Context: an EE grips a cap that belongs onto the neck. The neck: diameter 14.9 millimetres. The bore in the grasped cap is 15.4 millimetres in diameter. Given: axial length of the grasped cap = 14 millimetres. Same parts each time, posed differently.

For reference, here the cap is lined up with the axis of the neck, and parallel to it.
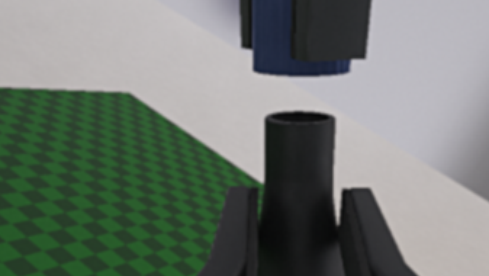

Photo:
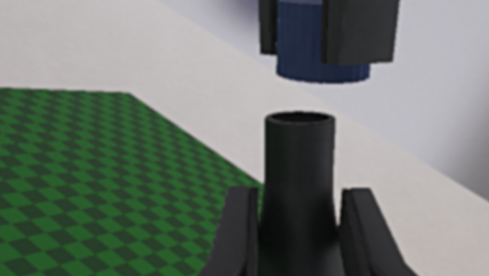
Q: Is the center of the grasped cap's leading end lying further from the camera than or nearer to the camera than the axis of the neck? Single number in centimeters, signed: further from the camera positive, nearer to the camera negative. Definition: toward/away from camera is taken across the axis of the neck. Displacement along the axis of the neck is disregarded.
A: 0.48
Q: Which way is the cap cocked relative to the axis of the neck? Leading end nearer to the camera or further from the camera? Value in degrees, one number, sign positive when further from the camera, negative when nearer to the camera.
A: 3
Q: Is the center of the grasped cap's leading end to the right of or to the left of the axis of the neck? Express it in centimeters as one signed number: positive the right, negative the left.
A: 0.44
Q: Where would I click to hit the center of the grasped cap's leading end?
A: (322, 74)
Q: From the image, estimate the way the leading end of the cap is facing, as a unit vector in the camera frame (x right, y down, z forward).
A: [-0.02, 0.90, 0.43]
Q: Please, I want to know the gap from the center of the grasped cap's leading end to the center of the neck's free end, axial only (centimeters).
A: 0.80

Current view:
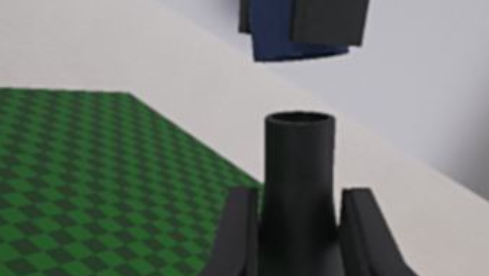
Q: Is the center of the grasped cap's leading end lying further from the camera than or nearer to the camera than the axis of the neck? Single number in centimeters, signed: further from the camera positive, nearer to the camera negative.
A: 0.25
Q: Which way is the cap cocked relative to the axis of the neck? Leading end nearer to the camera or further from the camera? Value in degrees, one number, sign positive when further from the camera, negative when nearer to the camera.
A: -10
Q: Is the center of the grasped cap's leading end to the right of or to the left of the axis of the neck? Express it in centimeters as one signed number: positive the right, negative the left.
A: -0.01
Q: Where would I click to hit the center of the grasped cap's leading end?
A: (301, 57)
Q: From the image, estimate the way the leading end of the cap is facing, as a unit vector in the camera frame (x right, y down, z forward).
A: [0.08, 0.98, 0.20]
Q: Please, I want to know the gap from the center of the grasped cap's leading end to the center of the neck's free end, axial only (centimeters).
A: 1.17

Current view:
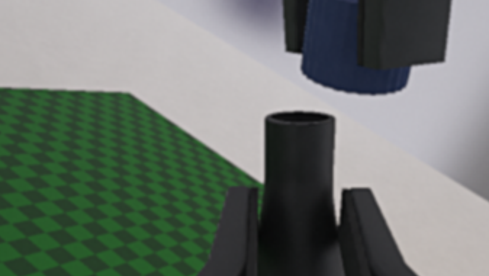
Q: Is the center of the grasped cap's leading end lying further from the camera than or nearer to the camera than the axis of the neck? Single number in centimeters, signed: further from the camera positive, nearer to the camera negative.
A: -1.09
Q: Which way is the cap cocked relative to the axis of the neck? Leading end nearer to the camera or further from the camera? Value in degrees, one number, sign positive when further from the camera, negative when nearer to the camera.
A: 12
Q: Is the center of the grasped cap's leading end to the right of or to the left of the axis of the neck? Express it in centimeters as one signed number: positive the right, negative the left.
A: 1.00
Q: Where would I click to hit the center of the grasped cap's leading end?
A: (353, 74)
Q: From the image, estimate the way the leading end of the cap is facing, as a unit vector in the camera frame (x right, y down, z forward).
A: [-0.09, 0.82, 0.57]
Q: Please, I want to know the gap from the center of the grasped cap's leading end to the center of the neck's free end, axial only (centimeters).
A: 1.00

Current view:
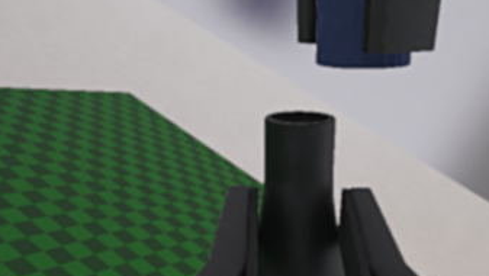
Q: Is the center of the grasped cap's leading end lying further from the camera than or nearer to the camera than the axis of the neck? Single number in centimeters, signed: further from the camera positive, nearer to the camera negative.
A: 0.69
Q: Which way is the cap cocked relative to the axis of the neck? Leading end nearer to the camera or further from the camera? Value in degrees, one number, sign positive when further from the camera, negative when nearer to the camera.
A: 0
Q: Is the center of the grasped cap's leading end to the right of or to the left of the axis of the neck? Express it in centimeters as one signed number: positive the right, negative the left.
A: 1.25
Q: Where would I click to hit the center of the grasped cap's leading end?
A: (362, 63)
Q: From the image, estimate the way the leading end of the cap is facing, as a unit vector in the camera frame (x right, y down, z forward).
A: [0.01, 0.93, 0.38]
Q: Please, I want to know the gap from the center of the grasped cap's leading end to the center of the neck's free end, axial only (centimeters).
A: 1.02

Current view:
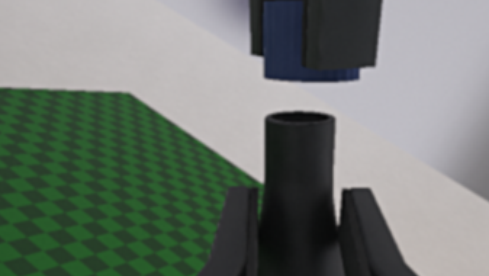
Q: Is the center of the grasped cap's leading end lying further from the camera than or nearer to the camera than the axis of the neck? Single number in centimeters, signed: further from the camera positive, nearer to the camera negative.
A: 0.12
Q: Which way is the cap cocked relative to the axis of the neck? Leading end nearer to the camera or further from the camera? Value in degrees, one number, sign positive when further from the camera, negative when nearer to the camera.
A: -2
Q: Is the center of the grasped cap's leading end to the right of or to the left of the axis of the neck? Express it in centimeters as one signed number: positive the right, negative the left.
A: 0.20
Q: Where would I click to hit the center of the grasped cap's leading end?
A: (311, 78)
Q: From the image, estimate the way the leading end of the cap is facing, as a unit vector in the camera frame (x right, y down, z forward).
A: [-0.01, 0.94, 0.33]
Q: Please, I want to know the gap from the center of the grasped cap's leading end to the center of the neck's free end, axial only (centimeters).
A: 0.77

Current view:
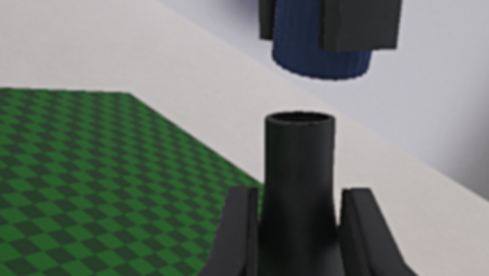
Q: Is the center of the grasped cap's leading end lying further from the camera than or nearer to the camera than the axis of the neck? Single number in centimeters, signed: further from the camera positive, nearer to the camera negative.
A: -0.04
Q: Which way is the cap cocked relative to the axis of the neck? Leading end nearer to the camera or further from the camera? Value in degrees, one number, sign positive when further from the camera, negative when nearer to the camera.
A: 15
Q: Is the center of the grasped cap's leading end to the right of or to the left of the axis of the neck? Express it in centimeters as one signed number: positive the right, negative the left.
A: 0.37
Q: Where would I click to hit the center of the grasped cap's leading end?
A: (319, 60)
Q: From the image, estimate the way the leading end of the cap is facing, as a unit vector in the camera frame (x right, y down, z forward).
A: [-0.09, 0.79, 0.61]
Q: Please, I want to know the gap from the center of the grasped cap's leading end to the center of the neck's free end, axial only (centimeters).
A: 1.14
